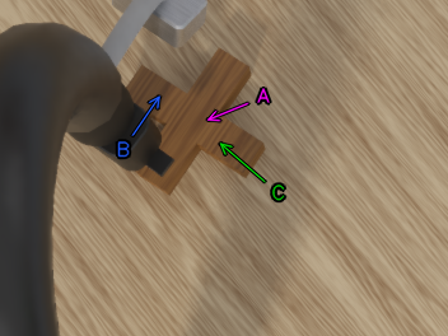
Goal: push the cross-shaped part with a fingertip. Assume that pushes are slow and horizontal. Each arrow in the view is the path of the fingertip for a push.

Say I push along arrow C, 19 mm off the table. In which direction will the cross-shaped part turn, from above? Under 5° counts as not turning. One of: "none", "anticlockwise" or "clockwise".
none
